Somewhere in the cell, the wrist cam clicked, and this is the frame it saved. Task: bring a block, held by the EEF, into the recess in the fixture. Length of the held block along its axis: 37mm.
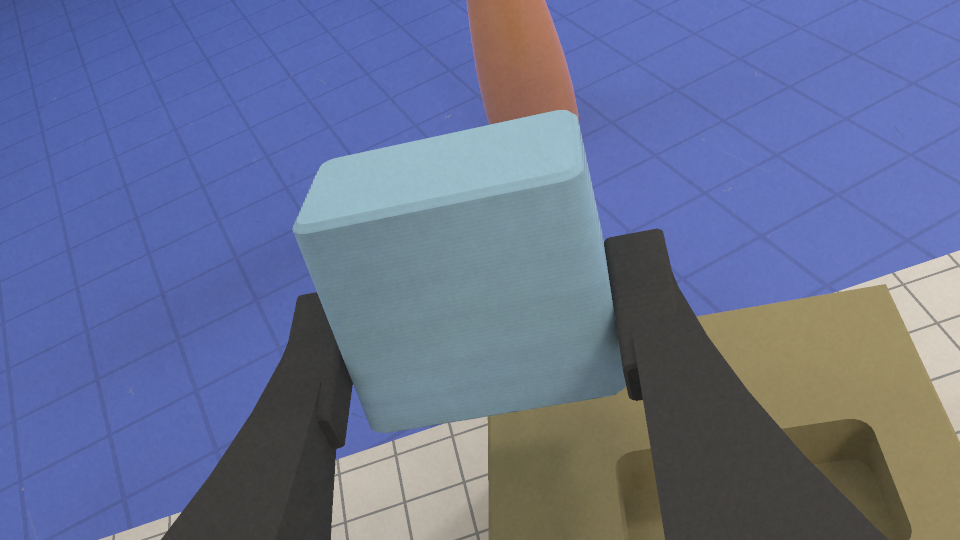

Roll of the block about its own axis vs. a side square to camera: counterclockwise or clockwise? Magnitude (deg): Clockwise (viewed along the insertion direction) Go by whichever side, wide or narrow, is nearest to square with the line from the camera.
clockwise, 11°
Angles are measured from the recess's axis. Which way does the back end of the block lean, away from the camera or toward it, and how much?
Away from the camera, 11 degrees.
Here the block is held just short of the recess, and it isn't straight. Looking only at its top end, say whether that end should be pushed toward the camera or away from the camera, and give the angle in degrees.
Toward the camera, 11°
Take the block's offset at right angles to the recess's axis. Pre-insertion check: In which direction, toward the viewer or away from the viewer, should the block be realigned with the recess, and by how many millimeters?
Toward the viewer, 18.8 mm
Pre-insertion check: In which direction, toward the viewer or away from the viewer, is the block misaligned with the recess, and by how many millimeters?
Away from the viewer, 18.8 mm
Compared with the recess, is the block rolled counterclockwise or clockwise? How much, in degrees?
0°
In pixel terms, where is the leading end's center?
[499, 372]
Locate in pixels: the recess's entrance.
[753, 496]
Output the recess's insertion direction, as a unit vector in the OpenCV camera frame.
[0.24, 0.73, 0.64]
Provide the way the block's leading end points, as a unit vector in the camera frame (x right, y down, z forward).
[0.24, 0.84, 0.49]
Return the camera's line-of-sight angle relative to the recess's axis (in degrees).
34°
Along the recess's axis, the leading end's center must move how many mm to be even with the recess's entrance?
19.0 mm
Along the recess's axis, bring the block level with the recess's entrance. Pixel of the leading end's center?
[524, 445]
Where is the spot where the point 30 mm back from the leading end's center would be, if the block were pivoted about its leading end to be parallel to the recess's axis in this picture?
[450, 229]
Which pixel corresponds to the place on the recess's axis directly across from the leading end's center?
[745, 417]
